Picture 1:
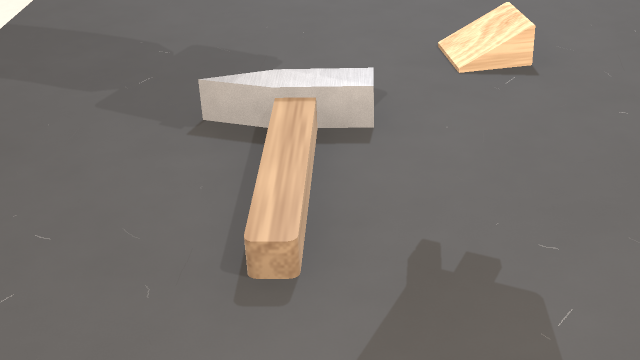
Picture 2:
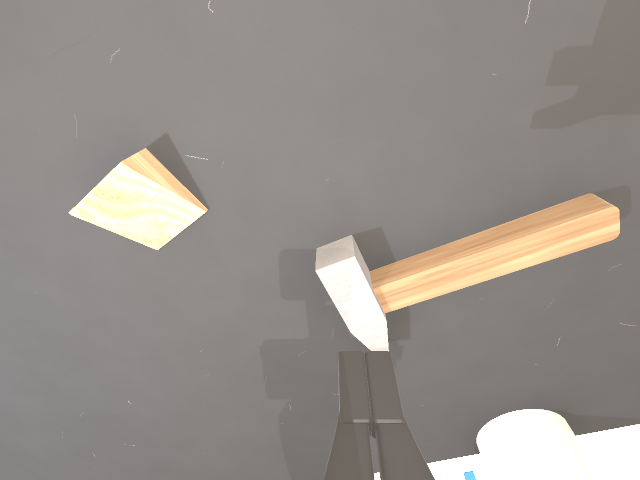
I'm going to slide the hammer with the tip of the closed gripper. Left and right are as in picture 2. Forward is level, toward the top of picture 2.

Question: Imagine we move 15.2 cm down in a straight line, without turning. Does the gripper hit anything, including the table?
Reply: Yes.
